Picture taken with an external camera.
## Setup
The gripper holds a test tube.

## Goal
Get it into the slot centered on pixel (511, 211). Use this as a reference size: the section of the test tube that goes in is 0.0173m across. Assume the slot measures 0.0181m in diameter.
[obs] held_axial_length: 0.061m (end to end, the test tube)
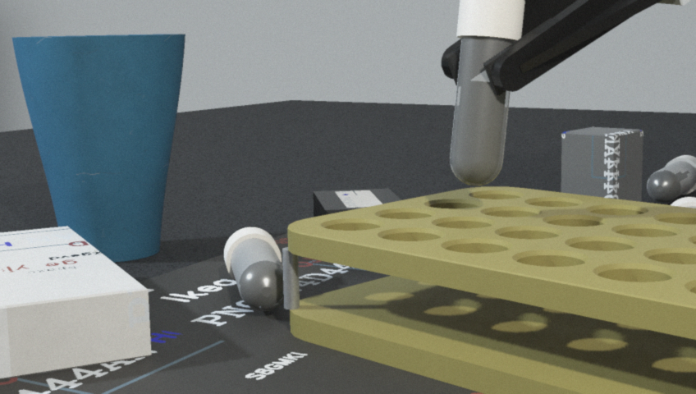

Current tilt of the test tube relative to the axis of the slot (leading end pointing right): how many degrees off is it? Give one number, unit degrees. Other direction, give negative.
-6
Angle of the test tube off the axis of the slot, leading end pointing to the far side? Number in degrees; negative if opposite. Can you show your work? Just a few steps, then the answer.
If it were straight, the test tube would be seen about 81° from end-on
It's seen about 87° from end-on
Its upper end leans 87 - 81 = 6° to the far side, so its leading end points to the near side
Answer: -6
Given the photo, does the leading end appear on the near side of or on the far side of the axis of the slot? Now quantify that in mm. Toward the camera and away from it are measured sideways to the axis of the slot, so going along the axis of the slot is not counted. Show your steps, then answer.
Leading end at (473, 185), slot at (511, 211)
Gap along the axis ≈ 10.1 mm
Pushed straight in, it lands at (473, 215)
Its miss has a component of 4.3 px to the near side
Scale that way ≈ 0.54 px/mm
Offset = 4.3 / 0.54 = 8.0 mm
Answer: near side, 8.0 mm
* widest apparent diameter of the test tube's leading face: 11 px
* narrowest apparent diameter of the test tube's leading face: 0 px
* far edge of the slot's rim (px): (510, 206)
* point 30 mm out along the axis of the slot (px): (511, 122)
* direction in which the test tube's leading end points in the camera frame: [-0.09, 0.99, 0.07]
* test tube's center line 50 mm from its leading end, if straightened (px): (473, 30)
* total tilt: 8°
